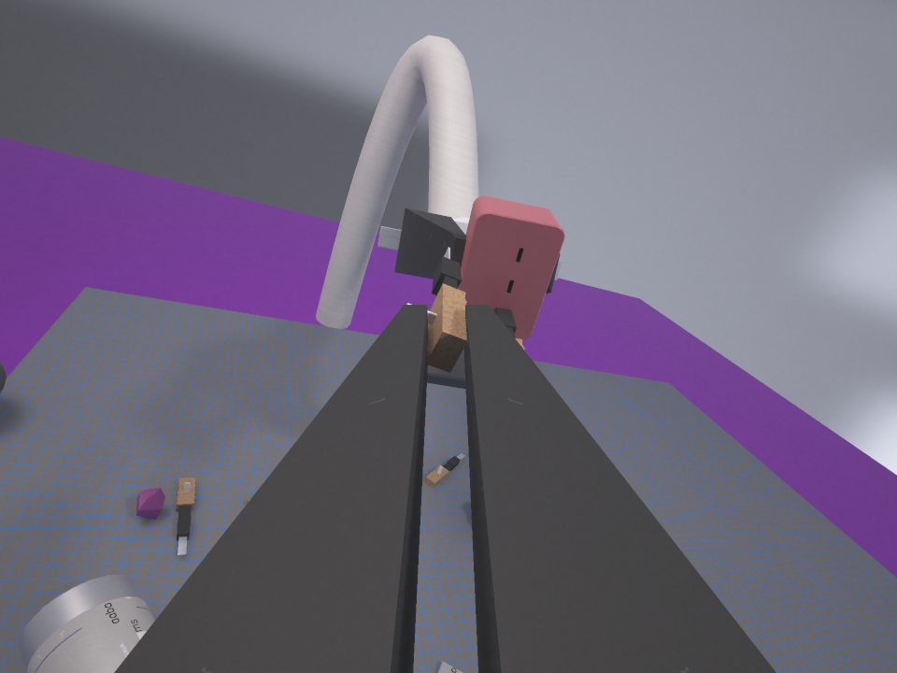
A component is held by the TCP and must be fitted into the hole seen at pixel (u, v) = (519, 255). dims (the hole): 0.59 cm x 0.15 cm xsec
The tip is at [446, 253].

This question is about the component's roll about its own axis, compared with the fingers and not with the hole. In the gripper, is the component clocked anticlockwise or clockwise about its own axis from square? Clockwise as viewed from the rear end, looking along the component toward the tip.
clockwise
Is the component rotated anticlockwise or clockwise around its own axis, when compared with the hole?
clockwise
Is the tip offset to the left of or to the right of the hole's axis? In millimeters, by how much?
left, 28 mm
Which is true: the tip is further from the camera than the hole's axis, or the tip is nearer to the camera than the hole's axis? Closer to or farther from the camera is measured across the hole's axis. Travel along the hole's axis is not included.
nearer
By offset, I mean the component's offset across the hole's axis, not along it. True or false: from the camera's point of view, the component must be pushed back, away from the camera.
True
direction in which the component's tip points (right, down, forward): [0.00, -0.52, 0.85]
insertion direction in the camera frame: [0.00, -0.52, 0.85]
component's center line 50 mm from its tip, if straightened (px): [446, 316]
